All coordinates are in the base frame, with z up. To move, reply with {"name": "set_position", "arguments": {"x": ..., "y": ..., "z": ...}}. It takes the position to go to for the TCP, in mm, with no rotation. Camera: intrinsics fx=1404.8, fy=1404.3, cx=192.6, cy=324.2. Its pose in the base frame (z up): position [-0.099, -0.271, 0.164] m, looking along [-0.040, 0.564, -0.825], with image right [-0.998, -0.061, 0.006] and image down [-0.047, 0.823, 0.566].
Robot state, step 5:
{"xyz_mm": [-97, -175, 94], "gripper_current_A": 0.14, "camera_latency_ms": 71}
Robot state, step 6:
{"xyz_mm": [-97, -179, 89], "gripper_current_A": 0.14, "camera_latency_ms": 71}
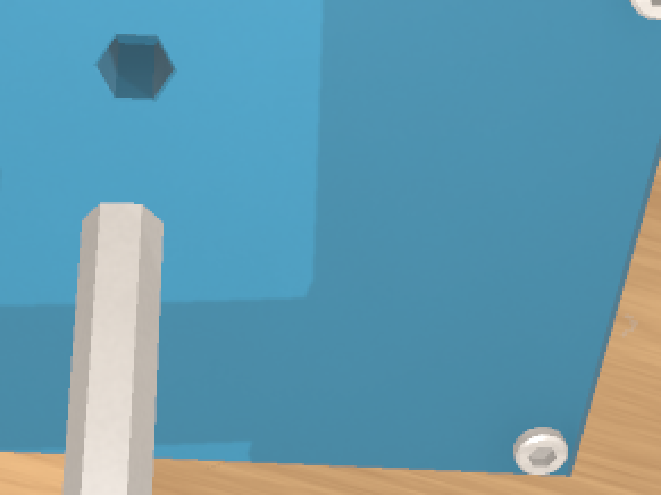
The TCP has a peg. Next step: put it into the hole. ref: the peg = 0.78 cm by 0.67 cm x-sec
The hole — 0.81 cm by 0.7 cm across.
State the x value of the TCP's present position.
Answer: -97 mm
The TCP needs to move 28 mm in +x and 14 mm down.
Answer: {"name": "set_position", "arguments": {"x": -69, "y": -179, "z": 75}}
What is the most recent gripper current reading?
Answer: 0.14 A
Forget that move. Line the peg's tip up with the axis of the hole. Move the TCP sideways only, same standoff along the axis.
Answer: {"name": "set_position", "arguments": {"x": -97, "y": -186, "z": 89}}
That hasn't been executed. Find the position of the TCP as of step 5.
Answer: [-97, -175, 94]
